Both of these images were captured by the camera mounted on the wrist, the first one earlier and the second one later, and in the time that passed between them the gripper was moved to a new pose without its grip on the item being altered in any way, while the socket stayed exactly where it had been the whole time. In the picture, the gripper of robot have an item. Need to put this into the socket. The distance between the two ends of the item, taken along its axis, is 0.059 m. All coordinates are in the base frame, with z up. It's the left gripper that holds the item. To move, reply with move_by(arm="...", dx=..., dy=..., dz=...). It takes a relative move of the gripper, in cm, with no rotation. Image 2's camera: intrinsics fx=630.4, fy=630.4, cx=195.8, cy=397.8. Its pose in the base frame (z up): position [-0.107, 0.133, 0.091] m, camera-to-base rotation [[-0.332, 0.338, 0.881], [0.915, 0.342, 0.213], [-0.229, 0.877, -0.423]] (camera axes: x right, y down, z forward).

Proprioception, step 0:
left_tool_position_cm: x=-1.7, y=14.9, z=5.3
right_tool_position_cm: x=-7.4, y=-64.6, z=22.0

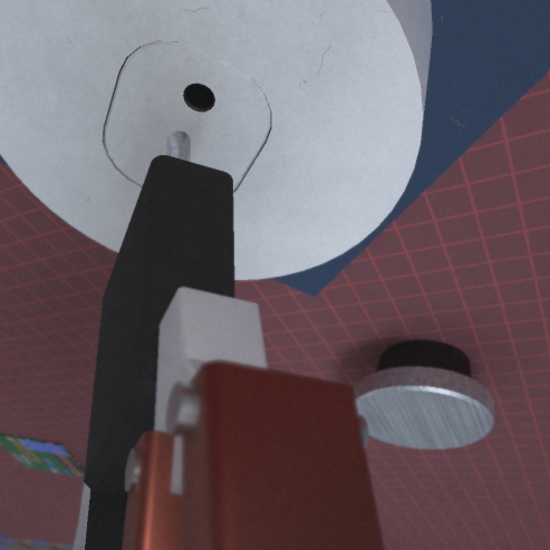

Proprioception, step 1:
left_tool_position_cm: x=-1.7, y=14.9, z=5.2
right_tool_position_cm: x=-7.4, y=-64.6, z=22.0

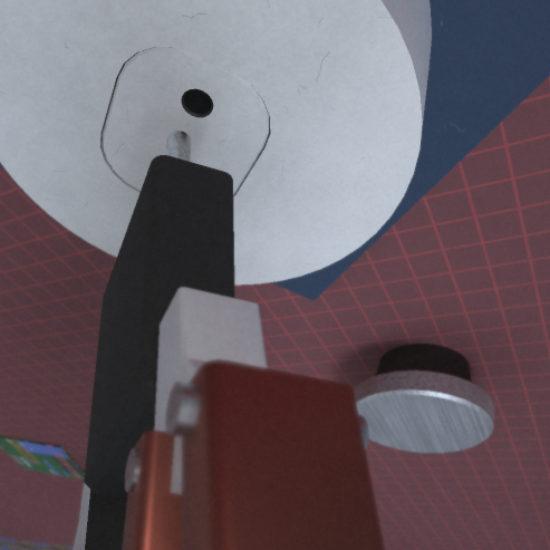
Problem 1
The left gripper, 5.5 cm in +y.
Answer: move_by(arm="left", dx=0.0, dy=5.5, dz=0.0)

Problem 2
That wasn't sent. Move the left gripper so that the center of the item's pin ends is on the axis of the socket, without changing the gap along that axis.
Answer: move_by(arm="left", dx=-0.4, dy=0.1, dz=0.0)

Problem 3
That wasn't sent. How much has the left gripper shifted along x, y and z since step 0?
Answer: x=0.0, y=0.0, z=-0.1
